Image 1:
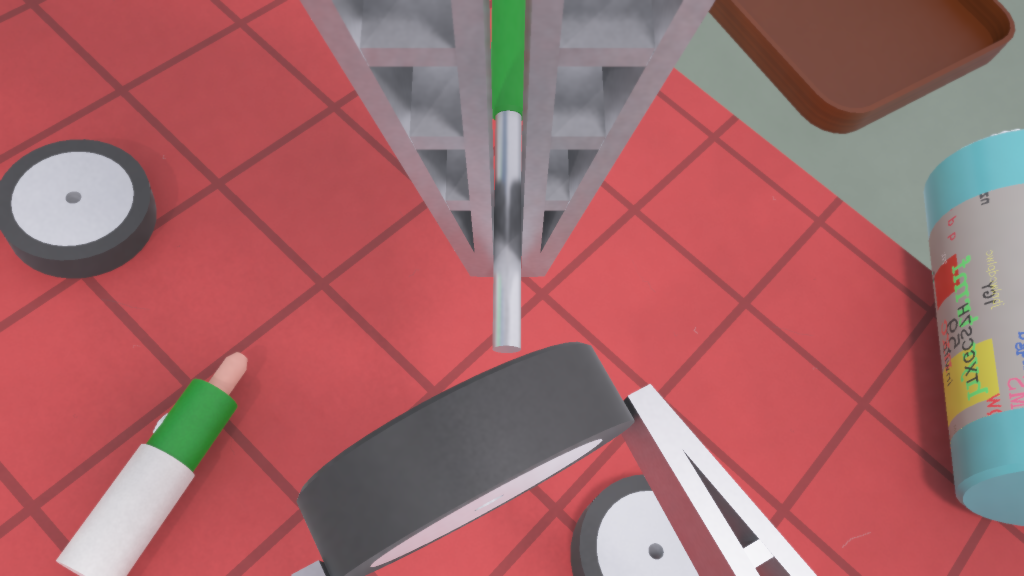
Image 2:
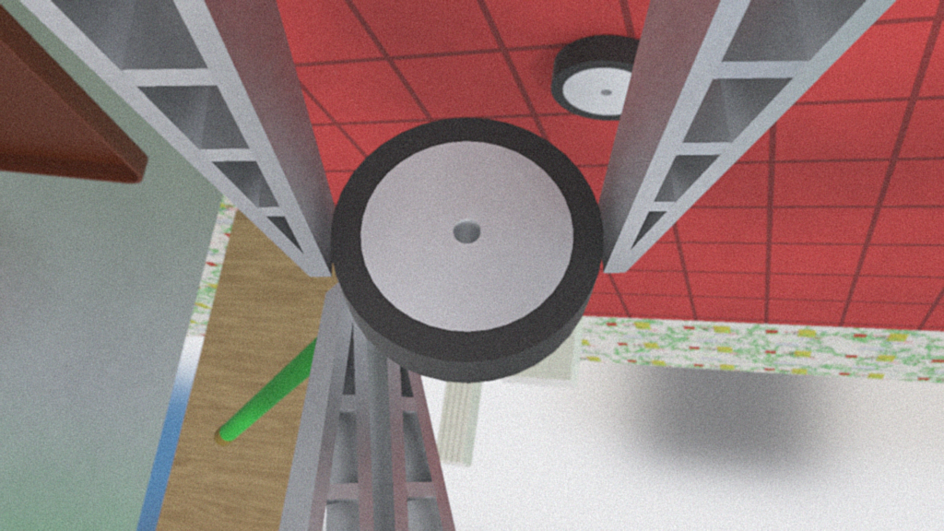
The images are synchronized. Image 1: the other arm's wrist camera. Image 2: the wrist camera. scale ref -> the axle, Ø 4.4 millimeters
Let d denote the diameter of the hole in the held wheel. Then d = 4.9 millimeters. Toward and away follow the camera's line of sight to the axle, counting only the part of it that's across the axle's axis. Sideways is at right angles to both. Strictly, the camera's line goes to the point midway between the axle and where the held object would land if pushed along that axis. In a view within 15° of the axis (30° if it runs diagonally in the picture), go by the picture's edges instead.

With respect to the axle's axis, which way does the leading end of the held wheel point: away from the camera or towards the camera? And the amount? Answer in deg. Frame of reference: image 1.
towards, 1.0°
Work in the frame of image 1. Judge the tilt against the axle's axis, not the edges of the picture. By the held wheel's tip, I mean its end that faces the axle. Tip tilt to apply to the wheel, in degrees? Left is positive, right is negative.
-28.6°
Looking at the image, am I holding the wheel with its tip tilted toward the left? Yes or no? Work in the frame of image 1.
Yes
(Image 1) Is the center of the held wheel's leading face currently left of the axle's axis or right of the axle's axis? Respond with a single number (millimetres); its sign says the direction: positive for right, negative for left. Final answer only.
-9
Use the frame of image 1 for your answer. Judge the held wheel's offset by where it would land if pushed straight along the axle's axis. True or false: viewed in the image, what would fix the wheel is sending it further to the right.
True
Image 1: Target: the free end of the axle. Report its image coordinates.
(506, 349)
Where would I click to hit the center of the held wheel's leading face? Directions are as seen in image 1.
(447, 422)
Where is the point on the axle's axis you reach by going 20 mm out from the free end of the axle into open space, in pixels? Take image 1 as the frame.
(505, 483)
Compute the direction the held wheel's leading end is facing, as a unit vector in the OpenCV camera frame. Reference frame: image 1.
[-0.47, -0.84, 0.26]
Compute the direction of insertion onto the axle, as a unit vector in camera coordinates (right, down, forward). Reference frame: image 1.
[0.01, -0.95, 0.33]
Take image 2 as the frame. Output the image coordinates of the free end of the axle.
(401, 278)
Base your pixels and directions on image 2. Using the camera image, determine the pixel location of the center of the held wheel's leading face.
(467, 262)
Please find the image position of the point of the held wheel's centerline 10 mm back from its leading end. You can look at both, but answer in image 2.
(467, 238)
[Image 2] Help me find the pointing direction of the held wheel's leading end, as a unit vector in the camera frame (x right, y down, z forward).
[0.00, 0.41, 0.91]
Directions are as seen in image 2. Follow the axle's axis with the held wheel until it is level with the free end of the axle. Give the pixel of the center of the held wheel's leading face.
(440, 283)
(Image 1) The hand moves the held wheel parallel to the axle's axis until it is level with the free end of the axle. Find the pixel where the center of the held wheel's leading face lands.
(450, 348)
